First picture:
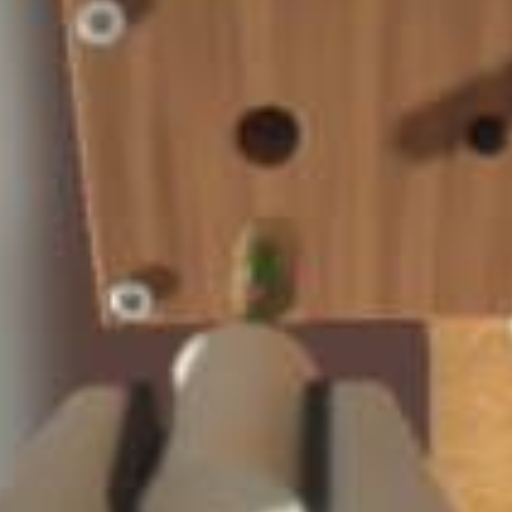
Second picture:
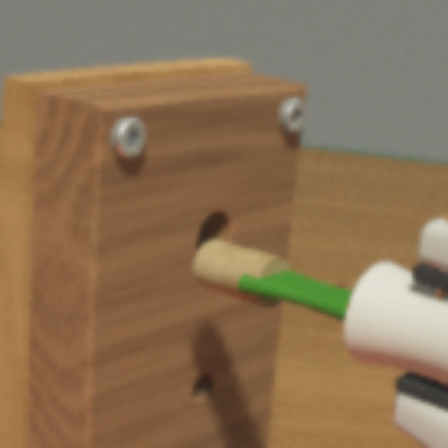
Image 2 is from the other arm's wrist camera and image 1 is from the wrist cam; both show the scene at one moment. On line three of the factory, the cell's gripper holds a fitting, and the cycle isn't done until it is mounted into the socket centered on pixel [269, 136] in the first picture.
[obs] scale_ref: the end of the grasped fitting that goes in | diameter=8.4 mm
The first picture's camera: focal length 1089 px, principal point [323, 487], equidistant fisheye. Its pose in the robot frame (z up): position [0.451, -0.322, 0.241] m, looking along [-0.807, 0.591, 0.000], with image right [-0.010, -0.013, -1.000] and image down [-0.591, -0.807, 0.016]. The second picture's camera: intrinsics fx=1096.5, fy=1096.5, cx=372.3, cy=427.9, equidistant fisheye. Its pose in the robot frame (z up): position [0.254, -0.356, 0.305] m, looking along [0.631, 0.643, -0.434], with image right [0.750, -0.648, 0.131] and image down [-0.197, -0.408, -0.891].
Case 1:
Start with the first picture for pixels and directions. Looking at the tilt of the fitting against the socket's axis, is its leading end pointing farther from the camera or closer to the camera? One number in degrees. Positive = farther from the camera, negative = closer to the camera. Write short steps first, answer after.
If it were straight, the fitting would be seen about 26° from end-on
It's seen about 27° from end-on
Its tail end leans 27 - 26 = 1° farther from the camera, so its leading end points closer to the camera
Answer: -1
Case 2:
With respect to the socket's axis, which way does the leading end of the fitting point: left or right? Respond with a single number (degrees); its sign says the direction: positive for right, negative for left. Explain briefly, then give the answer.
Leading end at [273, 240]
50 mm back along its center line: [231, 474]
If it were straight, that would be at [258, 466]
The difference has a component of 26.2 px left
At about 10.28 px/mm, that's 26.2 / 10.28 = 2.5 mm
Its tail end leans asin(2.5 / 50) = 3° that way, so its leading end points right
Answer: 3
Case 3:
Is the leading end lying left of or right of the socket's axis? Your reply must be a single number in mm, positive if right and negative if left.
1.7
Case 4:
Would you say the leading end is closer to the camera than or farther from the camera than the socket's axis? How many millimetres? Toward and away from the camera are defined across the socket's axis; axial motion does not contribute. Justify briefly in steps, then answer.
The first picture: leading end at [273, 240], socket at [269, 136]
The second picture: leading end at [209, 263], socket at [215, 236]
Let g be the gap along the axis, d the offset away from the first picture's camera, and s the offset to the right in the first picture
s ≈ 1.7 mm
In the first picture it looks 14.0 mm out along the axis: 0.35 g + 0.94 d - 0.01 s = 14.0
In the second picture it looks 0.6 mm out along the axis: 0.78 g - 0.6 d + 0.16 s = 0.6
Solving: g = 9.2 mm, d = 11.5 mm
Answer: 11.5 mm farther
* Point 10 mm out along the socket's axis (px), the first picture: [266, 162]
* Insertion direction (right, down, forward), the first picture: [-0.01, -0.63, 0.78]
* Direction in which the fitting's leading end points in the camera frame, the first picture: [0.04, -0.64, 0.77]
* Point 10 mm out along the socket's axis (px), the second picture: [257, 250]
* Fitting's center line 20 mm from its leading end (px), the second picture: [301, 290]
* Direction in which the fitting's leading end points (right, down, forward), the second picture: [-0.81, -0.30, 0.50]
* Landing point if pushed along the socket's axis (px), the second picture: [170, 250]
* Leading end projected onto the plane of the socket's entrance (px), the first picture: [275, 212]
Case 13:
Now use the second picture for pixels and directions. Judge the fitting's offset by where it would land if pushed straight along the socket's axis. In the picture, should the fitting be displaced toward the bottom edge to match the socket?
No
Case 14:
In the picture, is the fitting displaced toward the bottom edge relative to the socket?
Yes
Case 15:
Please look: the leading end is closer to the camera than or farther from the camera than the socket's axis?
Closer
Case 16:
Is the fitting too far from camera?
No
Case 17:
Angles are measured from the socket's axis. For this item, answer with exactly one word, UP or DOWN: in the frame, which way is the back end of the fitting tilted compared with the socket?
UP
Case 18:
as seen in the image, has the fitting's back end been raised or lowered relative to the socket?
it's been raised.
